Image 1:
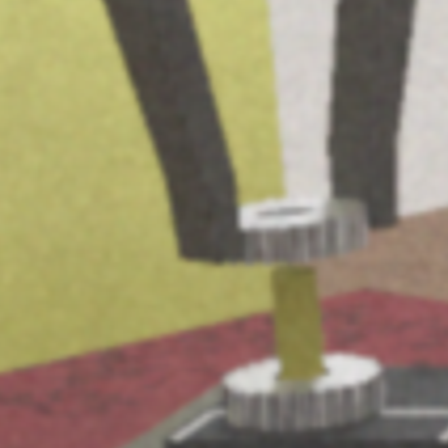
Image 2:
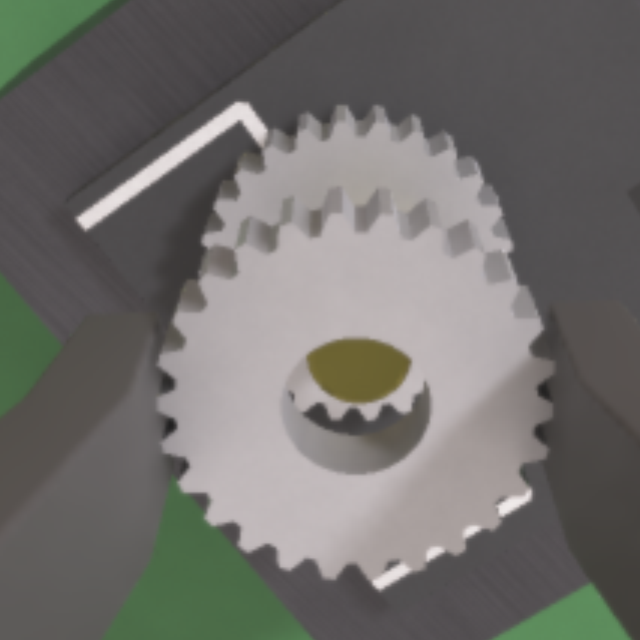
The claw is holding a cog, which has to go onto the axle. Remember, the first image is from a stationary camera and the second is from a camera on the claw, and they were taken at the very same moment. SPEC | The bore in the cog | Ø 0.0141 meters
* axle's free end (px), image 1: (292, 268)
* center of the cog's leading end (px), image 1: (288, 249)
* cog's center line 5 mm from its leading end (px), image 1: (286, 228)
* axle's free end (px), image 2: (359, 358)
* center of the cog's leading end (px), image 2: (355, 371)
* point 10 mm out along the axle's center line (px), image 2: (360, 398)
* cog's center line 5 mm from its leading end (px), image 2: (355, 391)
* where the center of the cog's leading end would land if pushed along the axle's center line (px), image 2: (354, 354)
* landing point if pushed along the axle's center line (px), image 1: (289, 268)
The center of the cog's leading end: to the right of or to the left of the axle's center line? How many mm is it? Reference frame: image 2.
left, 0.5 mm
